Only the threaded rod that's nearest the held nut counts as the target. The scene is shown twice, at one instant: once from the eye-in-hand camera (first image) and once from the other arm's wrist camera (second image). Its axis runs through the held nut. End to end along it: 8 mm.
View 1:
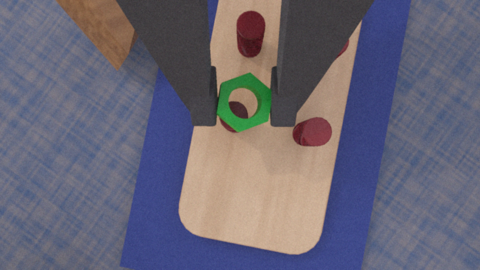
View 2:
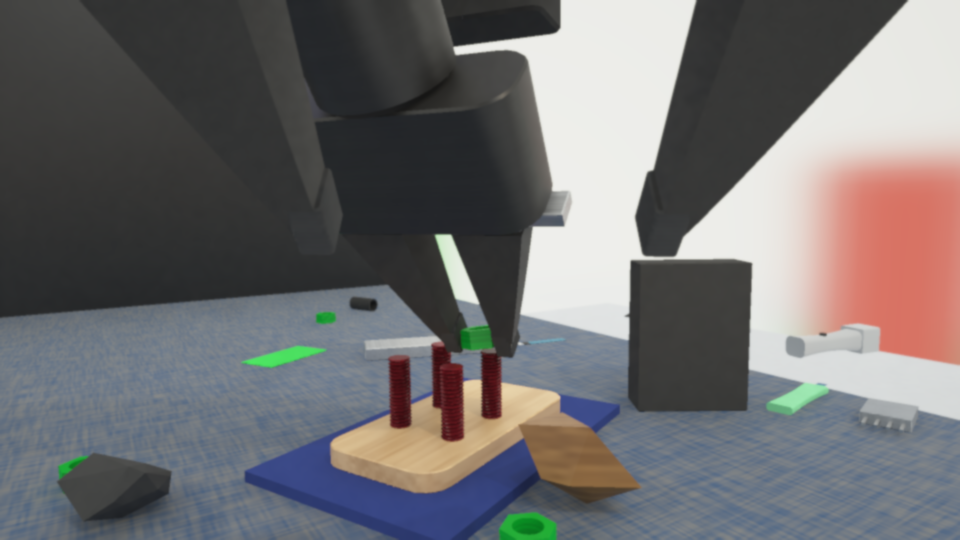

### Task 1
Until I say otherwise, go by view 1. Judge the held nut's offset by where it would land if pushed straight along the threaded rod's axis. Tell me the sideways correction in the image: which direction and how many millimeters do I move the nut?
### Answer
Left, 2.8 mm
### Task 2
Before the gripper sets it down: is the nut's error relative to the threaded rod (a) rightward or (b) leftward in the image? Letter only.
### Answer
a
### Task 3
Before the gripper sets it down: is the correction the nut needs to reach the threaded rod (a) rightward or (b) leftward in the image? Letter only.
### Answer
b
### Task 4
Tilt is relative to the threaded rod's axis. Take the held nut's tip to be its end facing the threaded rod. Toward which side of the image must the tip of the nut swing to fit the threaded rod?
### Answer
Right
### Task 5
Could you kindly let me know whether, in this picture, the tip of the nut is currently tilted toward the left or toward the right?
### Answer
The tip is tilted toward the left.
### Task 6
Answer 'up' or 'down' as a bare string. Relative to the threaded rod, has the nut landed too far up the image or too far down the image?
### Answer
up
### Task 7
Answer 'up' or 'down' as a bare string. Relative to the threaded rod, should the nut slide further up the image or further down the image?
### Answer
down
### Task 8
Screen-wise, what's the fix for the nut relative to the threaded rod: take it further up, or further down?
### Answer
Take it further down on the screen.
